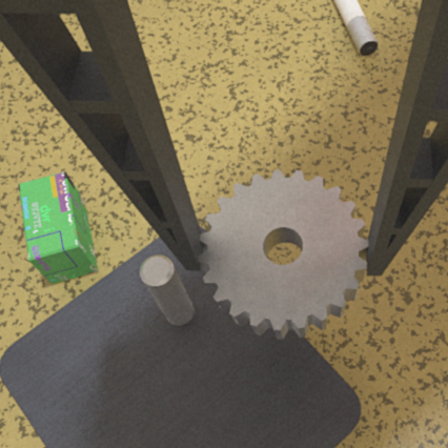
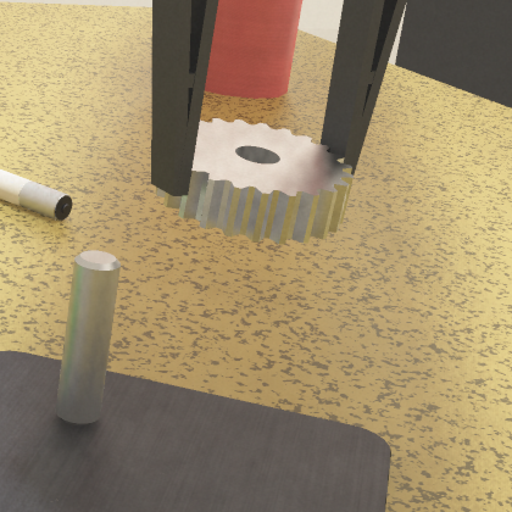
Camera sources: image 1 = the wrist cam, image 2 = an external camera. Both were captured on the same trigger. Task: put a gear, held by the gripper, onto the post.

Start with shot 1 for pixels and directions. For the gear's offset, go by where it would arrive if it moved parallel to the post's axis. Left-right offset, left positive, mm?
-40.4 mm

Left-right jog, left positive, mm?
40.4 mm

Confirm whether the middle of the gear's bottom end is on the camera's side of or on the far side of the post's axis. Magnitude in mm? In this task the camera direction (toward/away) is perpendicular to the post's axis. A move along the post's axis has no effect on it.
16.3 mm to the camera's side

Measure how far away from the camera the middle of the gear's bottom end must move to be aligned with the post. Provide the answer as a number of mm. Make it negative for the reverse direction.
+16.3

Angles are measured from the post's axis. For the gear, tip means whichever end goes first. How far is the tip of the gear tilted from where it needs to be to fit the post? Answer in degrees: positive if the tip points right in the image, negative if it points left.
+4°

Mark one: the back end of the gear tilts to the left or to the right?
left

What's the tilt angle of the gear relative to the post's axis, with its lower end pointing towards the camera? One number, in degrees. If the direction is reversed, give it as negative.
-5

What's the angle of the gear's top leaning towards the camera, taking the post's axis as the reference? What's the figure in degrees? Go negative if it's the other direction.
+5
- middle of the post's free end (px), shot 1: (155, 268)
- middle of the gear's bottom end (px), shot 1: (285, 260)
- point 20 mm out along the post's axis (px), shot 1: (141, 241)
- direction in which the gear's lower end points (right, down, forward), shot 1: [0.04, 0.34, 0.94]
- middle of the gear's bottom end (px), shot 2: (248, 200)
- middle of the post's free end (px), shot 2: (98, 257)
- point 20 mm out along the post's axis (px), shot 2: (108, 179)
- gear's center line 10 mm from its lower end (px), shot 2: (255, 165)
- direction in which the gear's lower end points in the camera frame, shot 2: [-0.16, 0.91, 0.37]
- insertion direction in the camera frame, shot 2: [-0.13, 0.95, 0.28]
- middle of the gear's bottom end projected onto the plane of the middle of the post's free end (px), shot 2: (241, 243)
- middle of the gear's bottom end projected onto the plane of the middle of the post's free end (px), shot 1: (286, 275)

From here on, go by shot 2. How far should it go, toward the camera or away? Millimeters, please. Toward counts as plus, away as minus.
+25.6 mm

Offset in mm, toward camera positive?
-25.6 mm

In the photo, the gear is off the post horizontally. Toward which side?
The right side

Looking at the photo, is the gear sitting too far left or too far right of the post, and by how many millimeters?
Too far right, 35.3 mm
